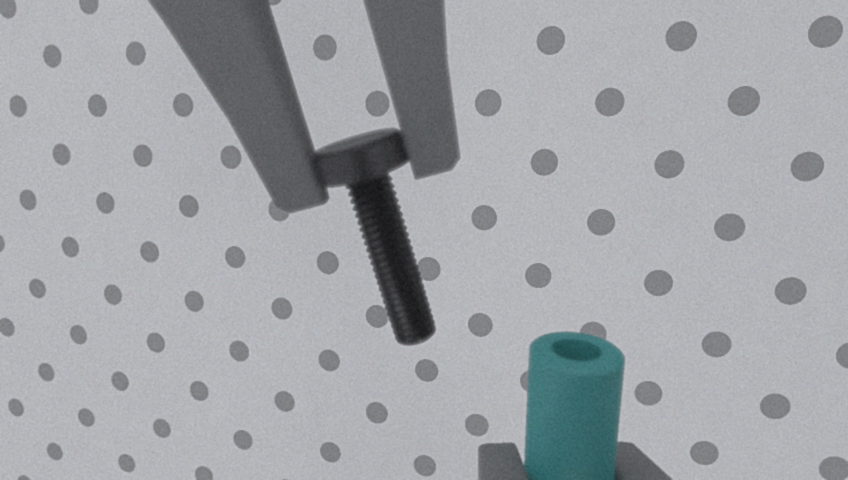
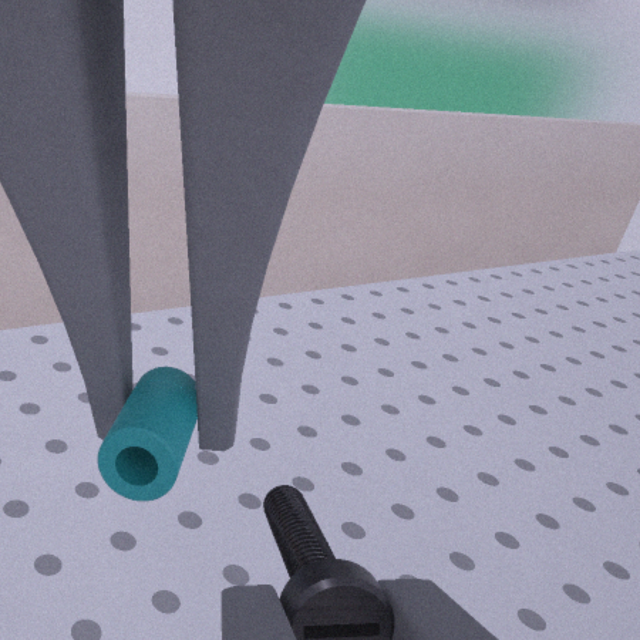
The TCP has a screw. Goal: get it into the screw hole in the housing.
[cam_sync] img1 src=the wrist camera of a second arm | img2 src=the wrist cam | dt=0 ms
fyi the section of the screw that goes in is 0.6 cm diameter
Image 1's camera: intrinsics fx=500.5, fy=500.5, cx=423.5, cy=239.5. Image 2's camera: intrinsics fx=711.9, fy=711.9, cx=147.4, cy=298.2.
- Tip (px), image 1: (416, 334)
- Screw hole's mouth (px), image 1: (576, 349)
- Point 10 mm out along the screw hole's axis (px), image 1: (580, 277)
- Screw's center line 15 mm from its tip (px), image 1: (385, 236)
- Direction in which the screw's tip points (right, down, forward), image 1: [0.26, 0.91, 0.33]
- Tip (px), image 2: (283, 503)
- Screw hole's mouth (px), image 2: (136, 466)
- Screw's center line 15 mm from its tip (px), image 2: (310, 562)
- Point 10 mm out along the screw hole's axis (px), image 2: (119, 504)
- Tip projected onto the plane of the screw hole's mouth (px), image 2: (283, 500)
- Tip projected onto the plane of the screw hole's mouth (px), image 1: (416, 340)
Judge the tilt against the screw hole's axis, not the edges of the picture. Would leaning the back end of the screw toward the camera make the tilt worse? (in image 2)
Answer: Yes
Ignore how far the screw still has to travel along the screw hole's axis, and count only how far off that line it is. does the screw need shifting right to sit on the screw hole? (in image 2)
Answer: no
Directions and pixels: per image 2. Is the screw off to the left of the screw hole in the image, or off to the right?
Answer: It's off to the right.
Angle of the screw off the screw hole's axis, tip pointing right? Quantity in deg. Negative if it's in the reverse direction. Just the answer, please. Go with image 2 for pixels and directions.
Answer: -13
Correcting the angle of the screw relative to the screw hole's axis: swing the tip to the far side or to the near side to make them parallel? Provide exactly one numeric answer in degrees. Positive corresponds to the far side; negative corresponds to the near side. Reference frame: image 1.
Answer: -8
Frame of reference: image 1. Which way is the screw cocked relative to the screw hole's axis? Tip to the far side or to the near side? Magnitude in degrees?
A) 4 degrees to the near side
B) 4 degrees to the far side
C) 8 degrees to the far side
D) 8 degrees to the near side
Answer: C
